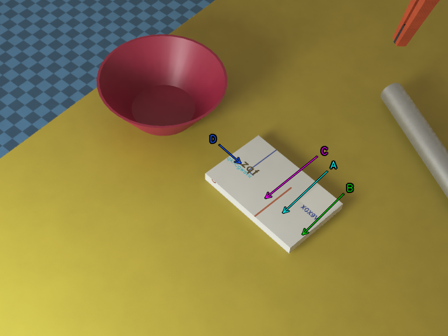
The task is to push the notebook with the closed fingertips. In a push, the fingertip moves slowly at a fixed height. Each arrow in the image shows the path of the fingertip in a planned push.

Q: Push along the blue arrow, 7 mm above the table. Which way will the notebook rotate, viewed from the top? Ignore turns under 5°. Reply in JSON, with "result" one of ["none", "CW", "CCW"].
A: {"result": "none"}
